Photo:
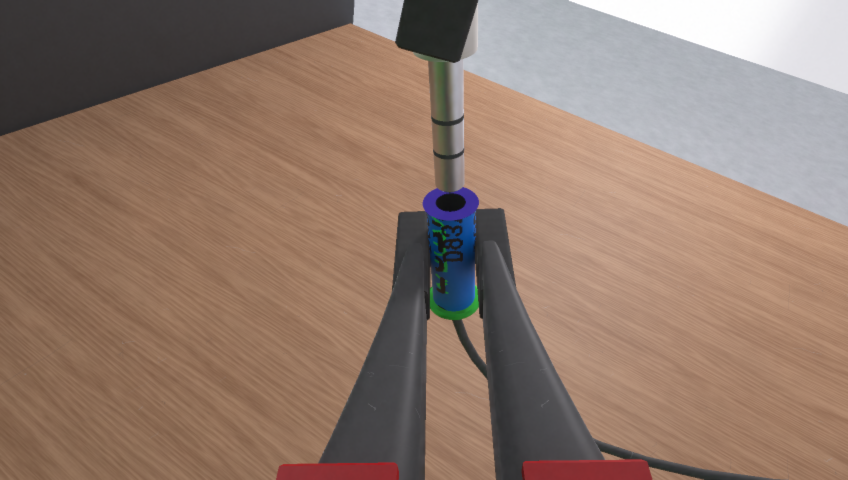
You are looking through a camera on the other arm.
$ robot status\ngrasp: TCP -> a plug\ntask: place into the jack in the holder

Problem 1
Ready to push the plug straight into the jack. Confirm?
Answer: Yes. It's lined up and straight, so push it straight in.
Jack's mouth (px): [450, 202]
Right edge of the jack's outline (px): [465, 201]
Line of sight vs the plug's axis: 54°
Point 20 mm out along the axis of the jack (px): [447, 121]
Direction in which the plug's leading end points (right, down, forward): [0.06, 0.74, 0.67]
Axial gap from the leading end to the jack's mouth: 4.2 mm
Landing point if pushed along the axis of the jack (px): [450, 201]
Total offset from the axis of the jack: 0.2 mm
